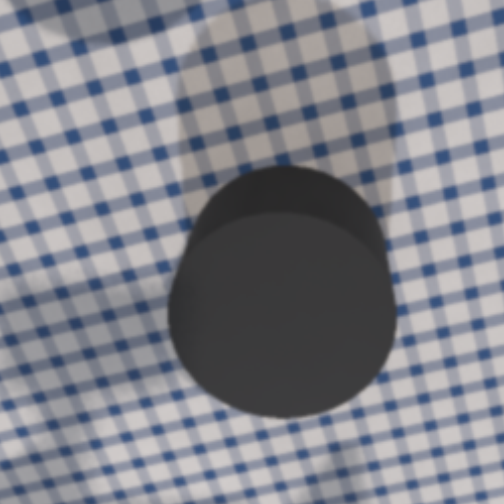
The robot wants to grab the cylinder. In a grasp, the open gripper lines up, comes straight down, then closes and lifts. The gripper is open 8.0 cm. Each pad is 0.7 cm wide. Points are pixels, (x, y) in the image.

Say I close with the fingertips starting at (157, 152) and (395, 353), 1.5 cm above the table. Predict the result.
It's held firmly, and lifts cleanly.
